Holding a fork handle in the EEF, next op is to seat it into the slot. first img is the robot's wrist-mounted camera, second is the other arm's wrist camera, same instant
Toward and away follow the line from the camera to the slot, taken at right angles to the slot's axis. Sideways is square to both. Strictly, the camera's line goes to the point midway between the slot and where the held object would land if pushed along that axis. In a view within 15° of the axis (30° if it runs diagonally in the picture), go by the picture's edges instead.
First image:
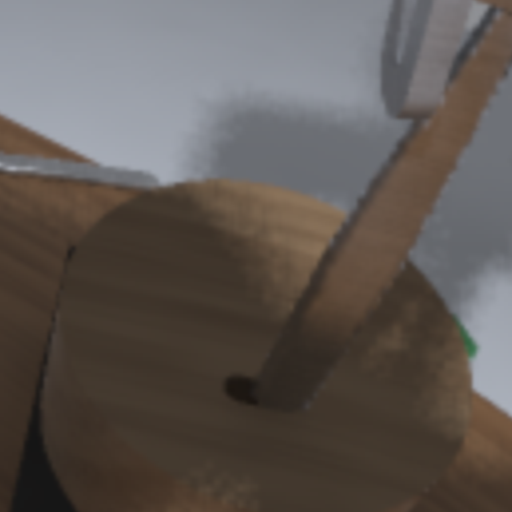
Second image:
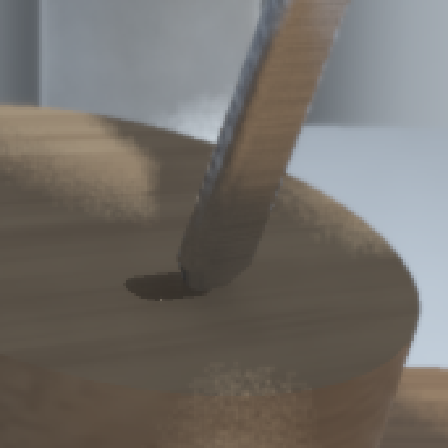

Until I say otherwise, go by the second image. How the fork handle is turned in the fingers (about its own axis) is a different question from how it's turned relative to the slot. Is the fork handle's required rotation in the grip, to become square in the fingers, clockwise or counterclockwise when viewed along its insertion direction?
Counterclockwise
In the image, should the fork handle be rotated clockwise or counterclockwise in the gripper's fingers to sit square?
counterclockwise
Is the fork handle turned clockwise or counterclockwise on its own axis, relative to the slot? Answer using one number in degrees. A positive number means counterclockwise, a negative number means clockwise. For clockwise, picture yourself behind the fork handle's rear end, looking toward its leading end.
3
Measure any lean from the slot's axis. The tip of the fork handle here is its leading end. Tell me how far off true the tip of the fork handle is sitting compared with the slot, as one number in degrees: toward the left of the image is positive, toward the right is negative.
4°
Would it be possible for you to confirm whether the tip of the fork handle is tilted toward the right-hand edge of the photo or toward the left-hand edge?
It is tilted toward the left-hand edge.
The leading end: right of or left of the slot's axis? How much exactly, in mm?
5 mm right
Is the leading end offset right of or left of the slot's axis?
Right
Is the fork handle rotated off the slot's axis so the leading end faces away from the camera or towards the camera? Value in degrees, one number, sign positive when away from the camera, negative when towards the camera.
7
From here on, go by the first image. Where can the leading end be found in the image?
(275, 403)
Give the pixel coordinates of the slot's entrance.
(255, 392)
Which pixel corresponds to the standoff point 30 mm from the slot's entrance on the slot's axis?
(298, 305)
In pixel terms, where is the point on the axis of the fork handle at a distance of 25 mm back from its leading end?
(310, 347)
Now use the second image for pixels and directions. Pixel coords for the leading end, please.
(206, 280)
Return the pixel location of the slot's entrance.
(168, 286)
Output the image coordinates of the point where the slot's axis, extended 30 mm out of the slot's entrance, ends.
(214, 100)
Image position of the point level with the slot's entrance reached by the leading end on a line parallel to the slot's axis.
(203, 294)
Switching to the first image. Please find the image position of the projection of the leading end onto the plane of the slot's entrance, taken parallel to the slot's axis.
(272, 409)
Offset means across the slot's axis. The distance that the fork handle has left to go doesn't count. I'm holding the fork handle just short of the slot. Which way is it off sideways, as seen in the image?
Right.
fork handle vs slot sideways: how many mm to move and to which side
5 mm, left
